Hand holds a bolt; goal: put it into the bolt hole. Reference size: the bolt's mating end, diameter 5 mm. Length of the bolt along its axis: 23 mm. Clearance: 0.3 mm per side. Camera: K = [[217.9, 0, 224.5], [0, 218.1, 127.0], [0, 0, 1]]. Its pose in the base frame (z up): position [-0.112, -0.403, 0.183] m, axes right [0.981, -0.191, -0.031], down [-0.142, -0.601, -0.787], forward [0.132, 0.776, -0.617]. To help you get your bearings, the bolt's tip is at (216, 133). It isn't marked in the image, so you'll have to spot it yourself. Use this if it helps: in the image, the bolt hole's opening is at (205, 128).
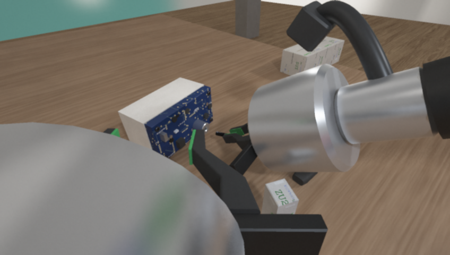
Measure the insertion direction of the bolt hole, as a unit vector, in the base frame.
[-0.71, 0.71, 0.00]
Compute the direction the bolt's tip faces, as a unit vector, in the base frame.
[-0.80, 0.60, -0.10]
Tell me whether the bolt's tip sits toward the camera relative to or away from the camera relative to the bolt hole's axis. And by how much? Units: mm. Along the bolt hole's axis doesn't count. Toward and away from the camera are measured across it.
Unclear from this view: probably between 8.0 mm toward and 2.0 mm away. I'd look again from closer, or from another side.
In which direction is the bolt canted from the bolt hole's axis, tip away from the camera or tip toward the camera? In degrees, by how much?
Can't tell exactly from this view: somewhere between 49° toward and 8° away. I'd look again from closer, or from another side.
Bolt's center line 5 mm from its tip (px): (220, 134)
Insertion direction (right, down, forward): [-0.83, -0.32, 0.46]
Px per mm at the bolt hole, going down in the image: 0.8
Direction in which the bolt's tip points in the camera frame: [-0.89, -0.17, 0.42]
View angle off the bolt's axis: 63°
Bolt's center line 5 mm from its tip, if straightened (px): (219, 134)
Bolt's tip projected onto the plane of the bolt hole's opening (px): (205, 129)
